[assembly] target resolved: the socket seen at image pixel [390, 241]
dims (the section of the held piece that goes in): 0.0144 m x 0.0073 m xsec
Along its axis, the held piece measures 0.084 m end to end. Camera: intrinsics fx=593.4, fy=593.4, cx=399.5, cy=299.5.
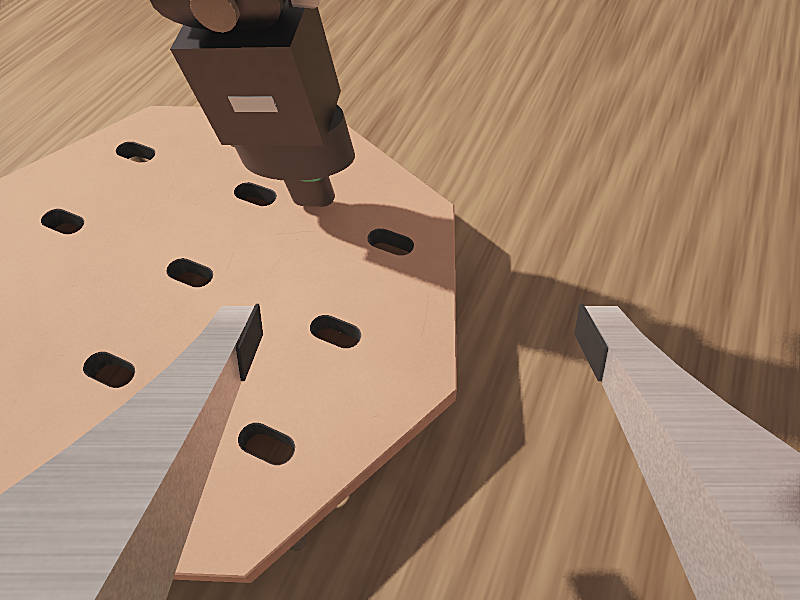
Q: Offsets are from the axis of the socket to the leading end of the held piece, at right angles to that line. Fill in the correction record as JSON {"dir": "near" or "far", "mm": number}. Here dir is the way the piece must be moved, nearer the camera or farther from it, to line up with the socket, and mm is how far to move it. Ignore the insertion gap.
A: {"dir": "near", "mm": 18.6}

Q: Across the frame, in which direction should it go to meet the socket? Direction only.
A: right

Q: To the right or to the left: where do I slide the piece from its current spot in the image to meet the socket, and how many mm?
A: To the right, 22.7 mm

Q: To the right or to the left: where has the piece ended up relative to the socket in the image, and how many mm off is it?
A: To the left, 22.7 mm

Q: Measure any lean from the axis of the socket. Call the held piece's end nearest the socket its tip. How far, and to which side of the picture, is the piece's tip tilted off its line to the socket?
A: 8° to the right

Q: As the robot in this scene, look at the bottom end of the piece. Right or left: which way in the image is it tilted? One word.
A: right

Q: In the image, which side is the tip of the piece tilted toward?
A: Right

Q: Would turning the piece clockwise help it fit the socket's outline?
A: Yes.

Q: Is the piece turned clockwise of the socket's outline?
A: No.

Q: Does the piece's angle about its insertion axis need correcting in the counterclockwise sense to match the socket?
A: No.

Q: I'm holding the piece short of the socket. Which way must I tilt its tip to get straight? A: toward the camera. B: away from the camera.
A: A

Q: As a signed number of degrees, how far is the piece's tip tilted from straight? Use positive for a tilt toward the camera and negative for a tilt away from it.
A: -3°
